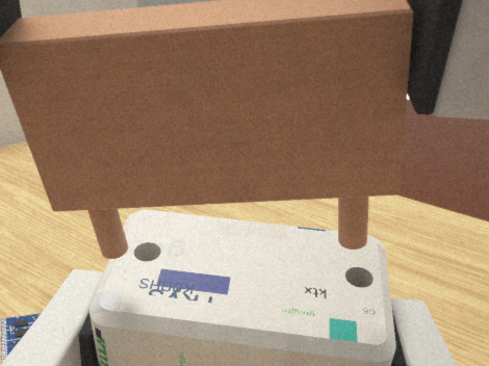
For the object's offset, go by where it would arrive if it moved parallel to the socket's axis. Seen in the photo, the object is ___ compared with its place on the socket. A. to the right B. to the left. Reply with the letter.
B
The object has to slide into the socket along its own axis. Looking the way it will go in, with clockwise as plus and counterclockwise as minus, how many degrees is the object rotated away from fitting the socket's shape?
-4°
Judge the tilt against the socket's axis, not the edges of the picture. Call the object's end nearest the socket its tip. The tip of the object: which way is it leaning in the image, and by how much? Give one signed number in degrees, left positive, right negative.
-8°
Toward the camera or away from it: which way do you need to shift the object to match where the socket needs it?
Away
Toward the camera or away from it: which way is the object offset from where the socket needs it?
Toward
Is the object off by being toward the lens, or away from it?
Toward the lens, 7.7 mm.
